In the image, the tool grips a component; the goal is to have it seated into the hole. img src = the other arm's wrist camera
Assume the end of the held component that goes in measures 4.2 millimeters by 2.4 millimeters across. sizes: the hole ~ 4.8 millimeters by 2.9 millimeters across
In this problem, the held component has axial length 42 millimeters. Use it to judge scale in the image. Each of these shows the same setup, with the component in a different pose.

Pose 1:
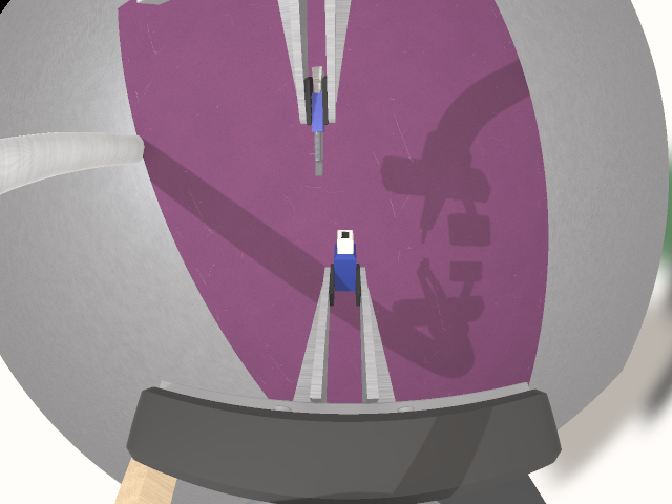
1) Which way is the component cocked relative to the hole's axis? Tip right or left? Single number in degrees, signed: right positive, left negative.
-1

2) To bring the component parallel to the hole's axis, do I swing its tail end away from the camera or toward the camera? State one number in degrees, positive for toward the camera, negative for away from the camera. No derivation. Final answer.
11

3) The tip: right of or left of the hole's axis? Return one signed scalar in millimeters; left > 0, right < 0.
10

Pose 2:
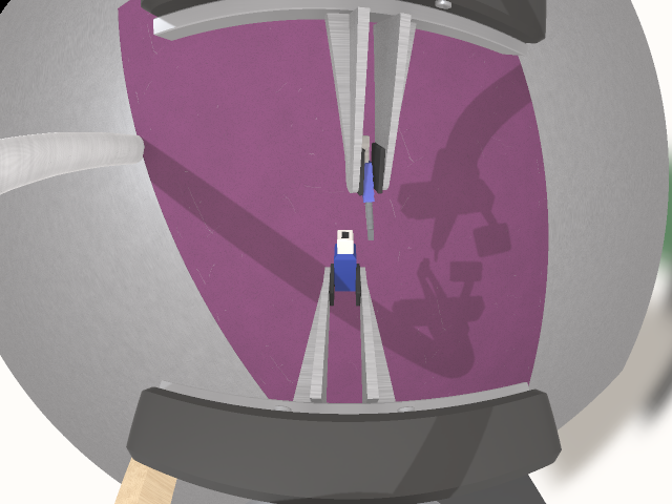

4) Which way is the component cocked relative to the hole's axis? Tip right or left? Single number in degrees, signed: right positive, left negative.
6

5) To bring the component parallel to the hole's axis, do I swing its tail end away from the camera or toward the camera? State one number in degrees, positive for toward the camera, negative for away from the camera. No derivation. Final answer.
9

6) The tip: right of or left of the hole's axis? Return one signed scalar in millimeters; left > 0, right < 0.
-11

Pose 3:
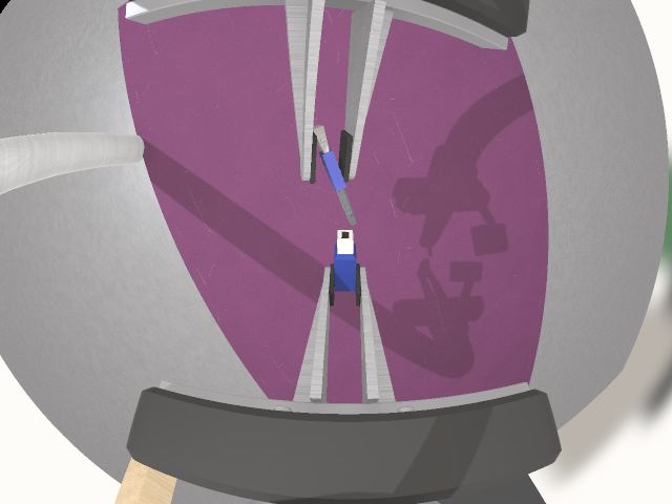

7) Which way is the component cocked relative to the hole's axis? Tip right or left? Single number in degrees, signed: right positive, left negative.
19

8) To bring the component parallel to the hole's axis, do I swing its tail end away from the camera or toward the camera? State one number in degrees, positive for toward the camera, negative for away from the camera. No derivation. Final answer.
2

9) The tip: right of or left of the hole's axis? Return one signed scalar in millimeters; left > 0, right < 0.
-3

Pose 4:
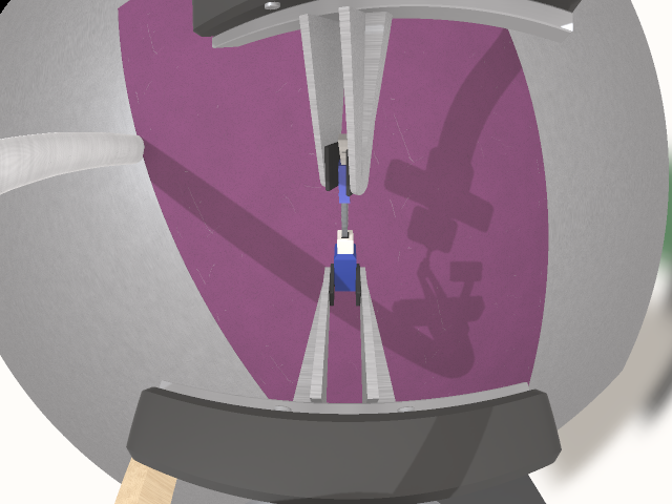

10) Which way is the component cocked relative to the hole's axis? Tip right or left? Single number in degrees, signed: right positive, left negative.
1

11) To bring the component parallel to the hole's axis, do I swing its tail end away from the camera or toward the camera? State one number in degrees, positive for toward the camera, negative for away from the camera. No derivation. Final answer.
0

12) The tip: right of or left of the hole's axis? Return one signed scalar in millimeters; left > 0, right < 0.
0

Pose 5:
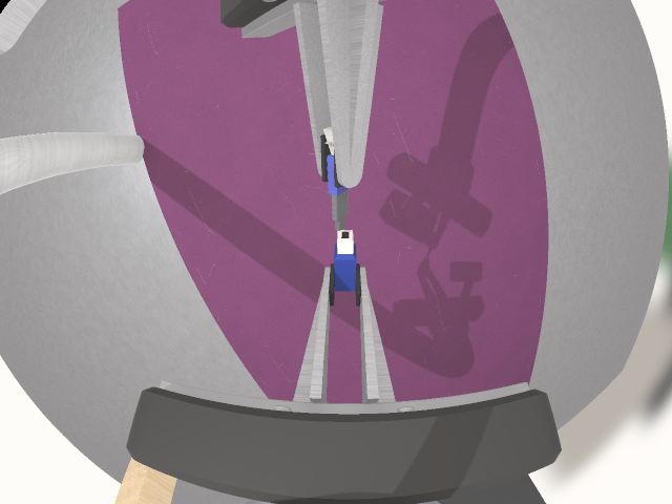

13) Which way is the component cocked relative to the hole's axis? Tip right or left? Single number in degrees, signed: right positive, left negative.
0

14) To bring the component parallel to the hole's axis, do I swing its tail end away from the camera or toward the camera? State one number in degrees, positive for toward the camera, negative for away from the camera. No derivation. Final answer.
-2

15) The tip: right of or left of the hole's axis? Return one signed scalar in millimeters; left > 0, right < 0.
2

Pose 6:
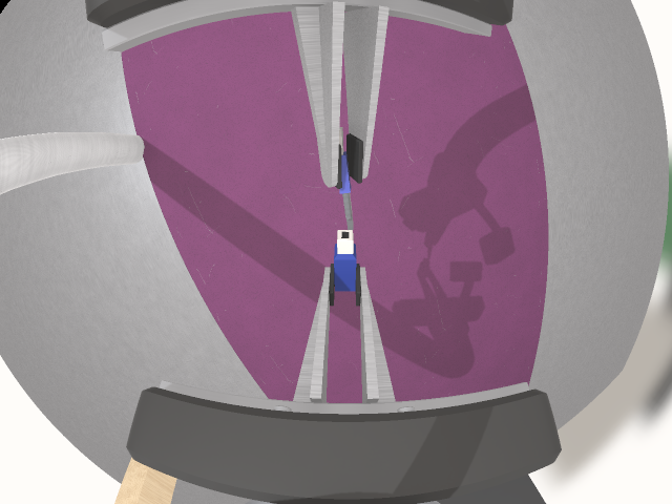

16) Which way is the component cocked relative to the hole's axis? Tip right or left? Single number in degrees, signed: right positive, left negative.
8

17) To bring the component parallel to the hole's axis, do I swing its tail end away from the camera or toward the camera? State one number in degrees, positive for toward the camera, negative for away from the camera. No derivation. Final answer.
6

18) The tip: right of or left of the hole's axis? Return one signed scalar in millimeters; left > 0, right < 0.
-2

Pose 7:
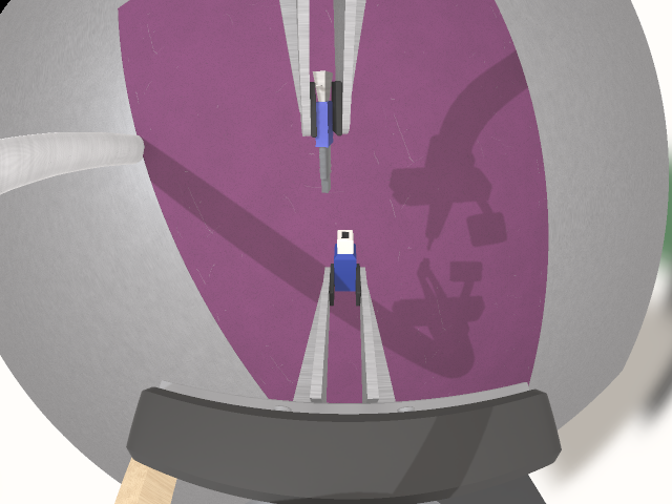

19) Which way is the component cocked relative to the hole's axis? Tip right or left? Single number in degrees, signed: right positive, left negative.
0

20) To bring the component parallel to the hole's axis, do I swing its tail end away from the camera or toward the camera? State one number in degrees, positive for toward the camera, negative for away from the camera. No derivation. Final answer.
2

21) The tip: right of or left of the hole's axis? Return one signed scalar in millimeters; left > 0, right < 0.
7

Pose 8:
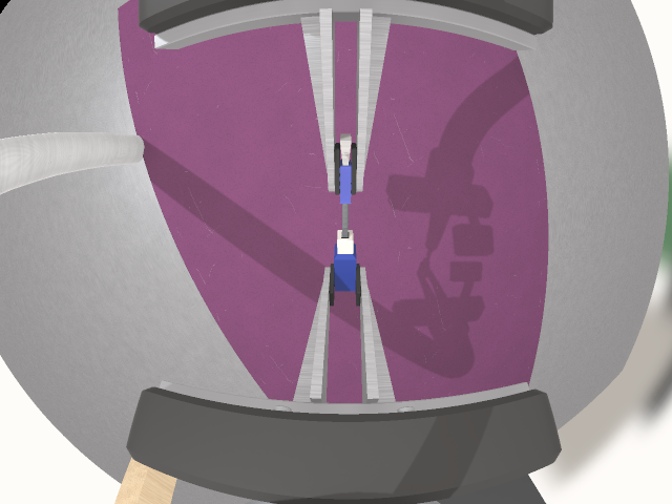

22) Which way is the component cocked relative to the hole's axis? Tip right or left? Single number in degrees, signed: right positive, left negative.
0

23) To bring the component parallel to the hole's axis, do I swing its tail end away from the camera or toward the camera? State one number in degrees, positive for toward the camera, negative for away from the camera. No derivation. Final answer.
0

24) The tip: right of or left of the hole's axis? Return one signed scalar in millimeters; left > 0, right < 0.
0
